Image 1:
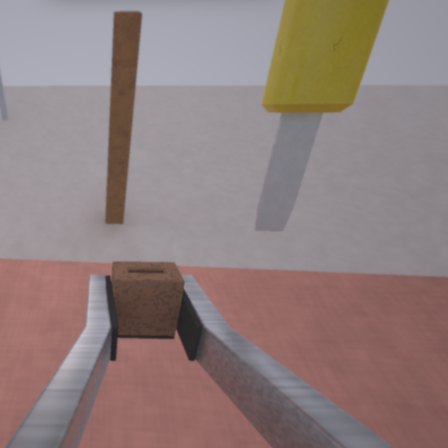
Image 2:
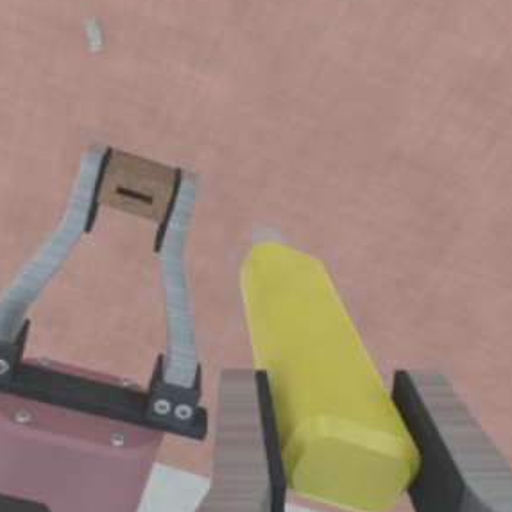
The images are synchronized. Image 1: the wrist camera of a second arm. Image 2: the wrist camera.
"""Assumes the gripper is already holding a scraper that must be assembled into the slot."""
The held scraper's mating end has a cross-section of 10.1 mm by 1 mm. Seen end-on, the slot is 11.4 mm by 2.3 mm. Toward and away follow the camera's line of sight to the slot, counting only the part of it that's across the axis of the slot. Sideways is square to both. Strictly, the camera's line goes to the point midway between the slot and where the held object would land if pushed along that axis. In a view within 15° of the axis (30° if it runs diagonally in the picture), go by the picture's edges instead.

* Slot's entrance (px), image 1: [146, 270]
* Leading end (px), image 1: [268, 230]
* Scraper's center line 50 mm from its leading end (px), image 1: [321, 44]
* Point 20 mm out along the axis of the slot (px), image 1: [153, 211]
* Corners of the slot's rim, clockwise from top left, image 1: [128, 268], [163, 268], [165, 272], [129, 271]
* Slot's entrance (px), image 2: [134, 195]
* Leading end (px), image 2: [265, 227]
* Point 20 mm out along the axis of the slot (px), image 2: [129, 217]
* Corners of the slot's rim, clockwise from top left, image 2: [117, 186], [153, 198], [151, 205], [115, 193]
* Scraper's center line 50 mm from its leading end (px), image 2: [289, 298]
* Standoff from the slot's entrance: 11.4 mm
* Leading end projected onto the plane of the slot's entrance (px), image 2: [261, 214]
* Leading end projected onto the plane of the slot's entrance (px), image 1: [259, 261]
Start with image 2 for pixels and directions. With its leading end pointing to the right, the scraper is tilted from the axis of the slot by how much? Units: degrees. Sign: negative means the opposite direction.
0
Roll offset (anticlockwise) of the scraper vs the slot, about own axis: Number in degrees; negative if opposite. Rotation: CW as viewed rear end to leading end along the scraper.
-3
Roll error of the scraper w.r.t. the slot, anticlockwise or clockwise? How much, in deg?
Clockwise, 3°
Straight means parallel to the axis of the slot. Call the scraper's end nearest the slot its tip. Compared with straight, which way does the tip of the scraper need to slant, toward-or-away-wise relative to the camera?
Toward the camera
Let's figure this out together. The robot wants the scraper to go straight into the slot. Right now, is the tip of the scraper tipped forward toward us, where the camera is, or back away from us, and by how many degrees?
Back away from us, 2 degrees.
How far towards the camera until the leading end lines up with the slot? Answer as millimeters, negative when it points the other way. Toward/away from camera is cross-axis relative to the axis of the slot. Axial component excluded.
+7.7
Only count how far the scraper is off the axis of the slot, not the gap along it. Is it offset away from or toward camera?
Away
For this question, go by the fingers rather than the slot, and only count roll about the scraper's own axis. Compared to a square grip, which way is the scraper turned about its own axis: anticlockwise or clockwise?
Clockwise
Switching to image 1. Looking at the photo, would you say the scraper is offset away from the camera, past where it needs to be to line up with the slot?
Yes
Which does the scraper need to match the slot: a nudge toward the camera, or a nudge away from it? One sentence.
It needs a nudge toward the camera.
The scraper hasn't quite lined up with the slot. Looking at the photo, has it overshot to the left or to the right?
It has overshot to the right.
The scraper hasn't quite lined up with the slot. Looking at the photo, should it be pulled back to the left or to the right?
It should be pulled back to the left.
